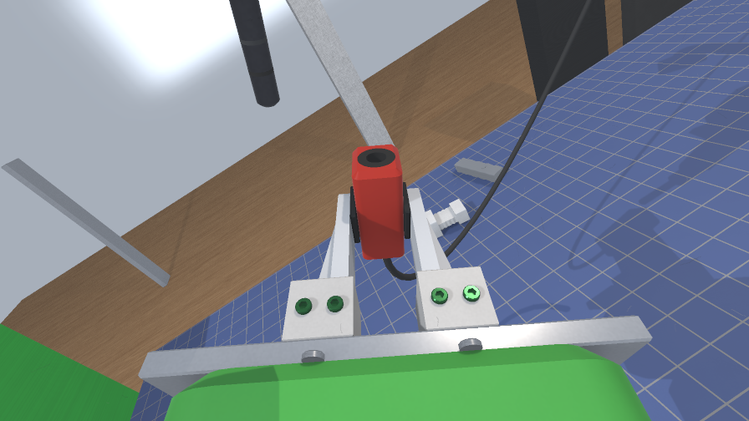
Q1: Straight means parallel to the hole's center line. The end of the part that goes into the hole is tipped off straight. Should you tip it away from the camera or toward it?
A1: toward
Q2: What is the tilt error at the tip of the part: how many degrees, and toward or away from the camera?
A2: 9° away from the camera
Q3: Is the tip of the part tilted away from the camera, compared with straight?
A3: Yes
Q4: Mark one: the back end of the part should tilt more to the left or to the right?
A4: left
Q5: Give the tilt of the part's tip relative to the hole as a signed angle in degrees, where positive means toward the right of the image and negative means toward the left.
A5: -3°
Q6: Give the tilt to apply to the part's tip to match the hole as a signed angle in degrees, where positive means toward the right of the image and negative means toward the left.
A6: +3°
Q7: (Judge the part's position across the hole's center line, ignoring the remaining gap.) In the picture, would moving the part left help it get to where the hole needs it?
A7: No
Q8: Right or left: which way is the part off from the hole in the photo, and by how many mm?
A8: Left, 29.1 mm
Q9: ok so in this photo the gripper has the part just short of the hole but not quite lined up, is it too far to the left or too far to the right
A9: too far to the left
